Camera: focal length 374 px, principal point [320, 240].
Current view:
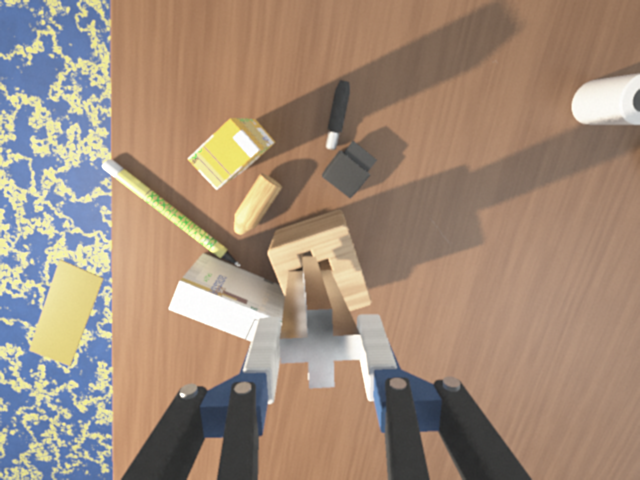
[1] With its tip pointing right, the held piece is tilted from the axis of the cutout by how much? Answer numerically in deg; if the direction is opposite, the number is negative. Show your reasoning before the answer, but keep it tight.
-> Tip at [309, 277]
50 mm back along its center line: [312, 295]
If it were straight, that would be at [308, 312]
The difference has a component of 3.4 px right
At about 1.77 px/mm, that's 3.4 / 1.77 = 1.9 mm
Its tail end leans asin(1.9 / 50) = 2° that way, so its tip points left
Answer: -2

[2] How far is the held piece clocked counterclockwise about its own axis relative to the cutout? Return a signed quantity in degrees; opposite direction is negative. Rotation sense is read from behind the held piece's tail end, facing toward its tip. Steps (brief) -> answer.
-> Across its tip, its midline runs from [288, 278] to [330, 276]
Matched to the cutout, that would run from [289, 284] to [329, 270]
So it's rolled about 17° clockwise
Answer: -17

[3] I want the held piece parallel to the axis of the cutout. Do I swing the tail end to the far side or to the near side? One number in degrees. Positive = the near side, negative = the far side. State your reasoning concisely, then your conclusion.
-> If it were straight, the held piece would be seen about 23° from end-on
It's seen about 12° from end-on
Its tail end leans 23 - 12 = 11° to the near side, so its tip points to the far side
Answer: -11

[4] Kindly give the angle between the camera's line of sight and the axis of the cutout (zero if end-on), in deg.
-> 22°

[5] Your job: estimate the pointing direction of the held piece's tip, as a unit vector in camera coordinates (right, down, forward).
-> [-0.06, -0.11, 0.99]

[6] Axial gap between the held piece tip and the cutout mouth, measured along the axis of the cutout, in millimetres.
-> 15.6 mm

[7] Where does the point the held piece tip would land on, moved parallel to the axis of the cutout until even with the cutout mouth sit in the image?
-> [310, 268]

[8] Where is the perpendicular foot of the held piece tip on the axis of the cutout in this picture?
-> [311, 279]
